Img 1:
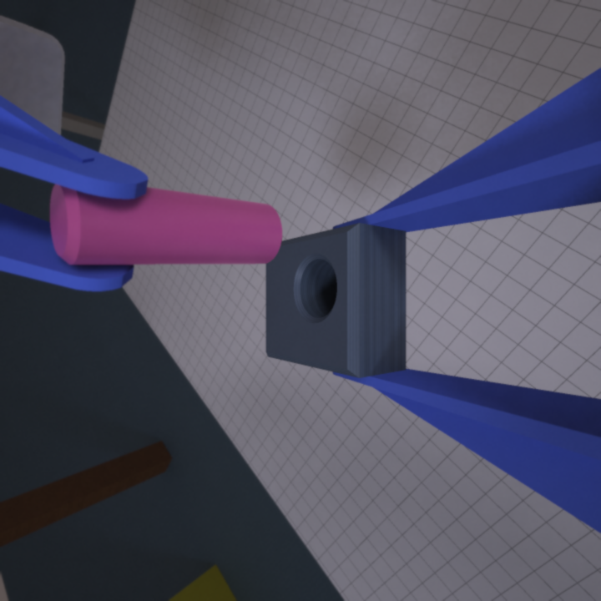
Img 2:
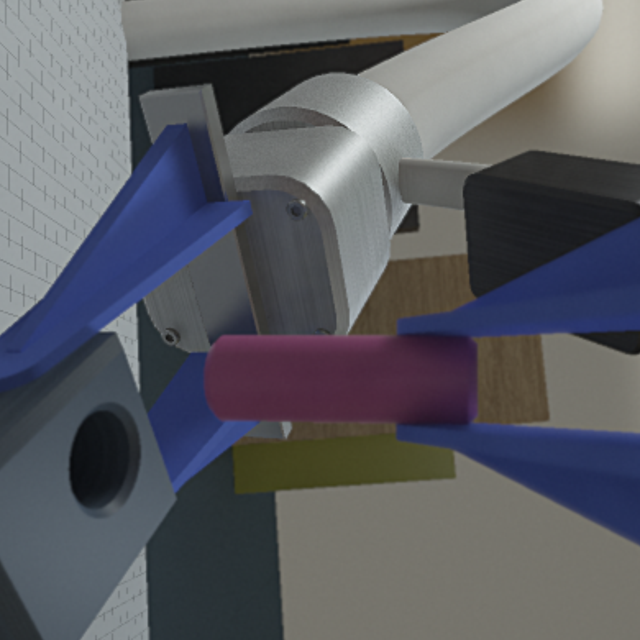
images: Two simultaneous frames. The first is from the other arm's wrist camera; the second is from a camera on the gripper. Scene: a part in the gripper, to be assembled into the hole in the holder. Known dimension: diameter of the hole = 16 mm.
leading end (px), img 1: (266, 234)
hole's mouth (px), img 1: (313, 288)
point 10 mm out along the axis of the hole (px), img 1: (282, 287)
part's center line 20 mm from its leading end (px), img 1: (181, 228)
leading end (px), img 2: (216, 378)
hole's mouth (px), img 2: (107, 459)
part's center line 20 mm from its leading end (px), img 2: (345, 379)
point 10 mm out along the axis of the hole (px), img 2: (161, 463)
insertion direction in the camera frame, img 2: [-0.95, -0.01, 0.31]
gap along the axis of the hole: 19.1 mm
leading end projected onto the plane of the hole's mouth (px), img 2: (110, 375)
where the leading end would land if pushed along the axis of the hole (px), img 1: (332, 242)
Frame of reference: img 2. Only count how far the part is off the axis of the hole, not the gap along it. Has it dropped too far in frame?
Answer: No
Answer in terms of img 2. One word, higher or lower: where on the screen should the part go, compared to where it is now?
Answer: lower
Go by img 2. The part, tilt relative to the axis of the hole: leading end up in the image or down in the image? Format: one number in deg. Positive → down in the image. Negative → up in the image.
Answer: 1
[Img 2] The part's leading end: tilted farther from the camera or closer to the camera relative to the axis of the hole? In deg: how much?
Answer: 9° closer
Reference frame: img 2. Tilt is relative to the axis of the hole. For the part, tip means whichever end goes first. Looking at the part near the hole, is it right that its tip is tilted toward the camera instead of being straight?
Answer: Yes
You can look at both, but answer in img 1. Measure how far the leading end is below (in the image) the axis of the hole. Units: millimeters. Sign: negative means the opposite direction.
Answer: -12.1
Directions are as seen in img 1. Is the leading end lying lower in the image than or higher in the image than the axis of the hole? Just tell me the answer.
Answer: higher
